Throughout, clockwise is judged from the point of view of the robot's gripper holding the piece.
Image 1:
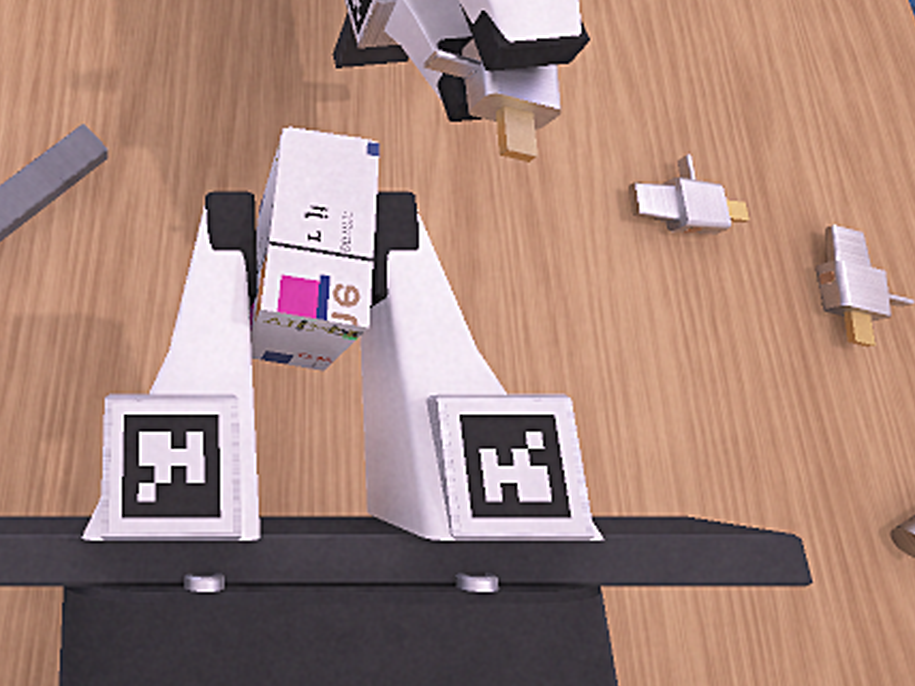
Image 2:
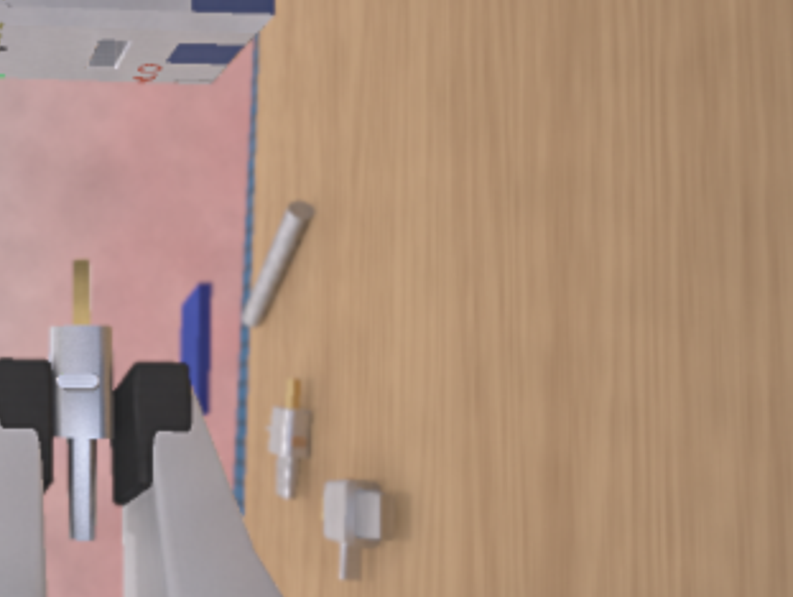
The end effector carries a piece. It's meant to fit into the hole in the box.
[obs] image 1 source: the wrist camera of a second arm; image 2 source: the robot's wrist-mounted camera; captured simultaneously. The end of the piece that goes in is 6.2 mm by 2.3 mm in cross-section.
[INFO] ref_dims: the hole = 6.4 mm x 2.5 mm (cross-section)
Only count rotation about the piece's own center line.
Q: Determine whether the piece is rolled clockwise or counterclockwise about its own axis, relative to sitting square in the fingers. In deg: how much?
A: counterclockwise, 12°
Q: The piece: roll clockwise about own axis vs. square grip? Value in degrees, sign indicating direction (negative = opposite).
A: -12
